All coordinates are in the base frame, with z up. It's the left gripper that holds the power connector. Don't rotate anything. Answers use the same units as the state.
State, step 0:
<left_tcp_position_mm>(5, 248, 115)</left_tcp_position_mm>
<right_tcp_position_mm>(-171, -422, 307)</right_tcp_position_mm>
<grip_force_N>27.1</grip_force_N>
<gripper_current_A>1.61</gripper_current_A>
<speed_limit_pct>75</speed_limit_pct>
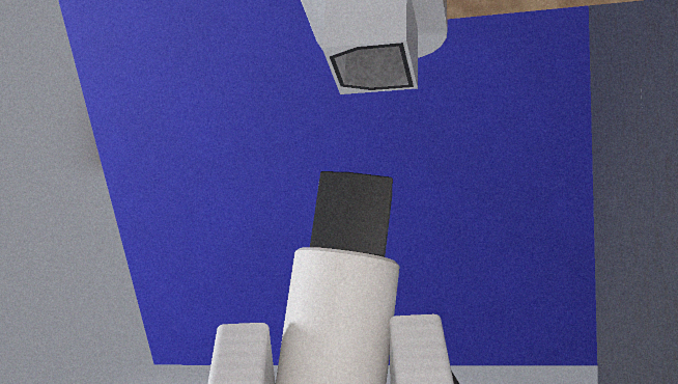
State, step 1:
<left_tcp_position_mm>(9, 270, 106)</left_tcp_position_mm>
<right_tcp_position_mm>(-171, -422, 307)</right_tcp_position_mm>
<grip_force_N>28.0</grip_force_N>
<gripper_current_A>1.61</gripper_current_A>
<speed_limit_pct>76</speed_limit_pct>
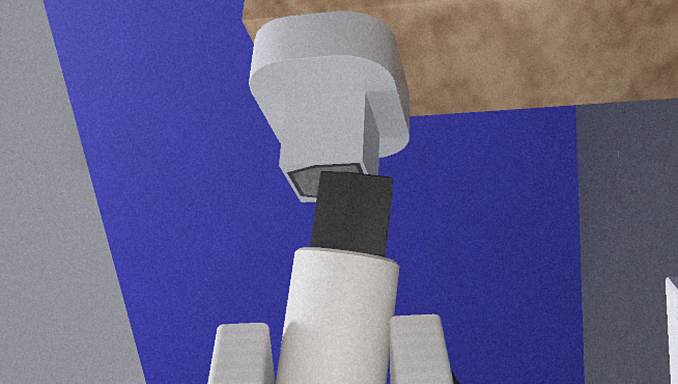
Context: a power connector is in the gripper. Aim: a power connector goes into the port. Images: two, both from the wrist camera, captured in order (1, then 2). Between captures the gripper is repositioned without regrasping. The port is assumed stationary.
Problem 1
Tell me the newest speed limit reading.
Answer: 76%
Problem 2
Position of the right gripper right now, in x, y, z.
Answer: (-171, -422, 307)
